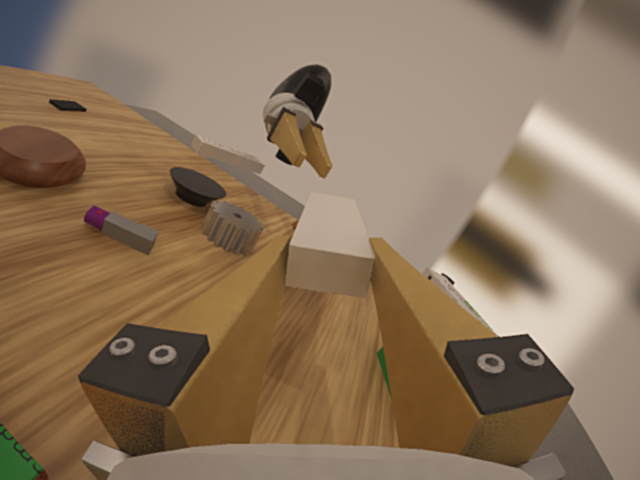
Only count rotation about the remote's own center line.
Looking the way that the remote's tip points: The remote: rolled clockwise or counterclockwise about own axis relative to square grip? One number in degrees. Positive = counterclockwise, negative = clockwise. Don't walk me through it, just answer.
-8

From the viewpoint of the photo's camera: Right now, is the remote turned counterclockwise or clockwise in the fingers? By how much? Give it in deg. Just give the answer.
Clockwise, 8°

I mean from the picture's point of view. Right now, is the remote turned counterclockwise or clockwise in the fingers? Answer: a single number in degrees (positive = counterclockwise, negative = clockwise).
-8

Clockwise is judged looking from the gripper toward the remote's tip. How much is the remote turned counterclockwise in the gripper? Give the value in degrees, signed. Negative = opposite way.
-8
